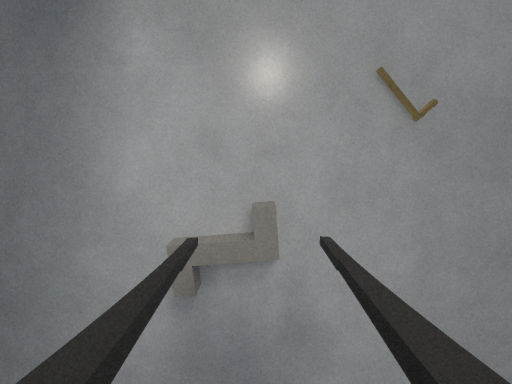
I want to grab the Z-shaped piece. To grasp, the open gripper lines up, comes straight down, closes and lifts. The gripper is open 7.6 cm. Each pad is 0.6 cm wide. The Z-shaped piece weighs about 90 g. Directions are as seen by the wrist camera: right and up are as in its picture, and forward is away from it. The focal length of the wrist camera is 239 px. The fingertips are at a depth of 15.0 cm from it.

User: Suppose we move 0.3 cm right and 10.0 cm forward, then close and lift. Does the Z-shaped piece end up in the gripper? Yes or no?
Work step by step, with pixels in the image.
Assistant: Open fingertips: (224, 221) and (297, 220)
Their height above the table: 1.1 cm
Way in: clear.
The fingers overlap it by 1.3 cm from their tips.
Width at the pads: 2.3 cm
Once gripped, the pads press on it about 5° from head-on.
Weight: about 90 g
Center of mass: (224, 248), 5.4 cm horizontally from the middle of where it's gripped
The pads can hold that.
Answer: Yes
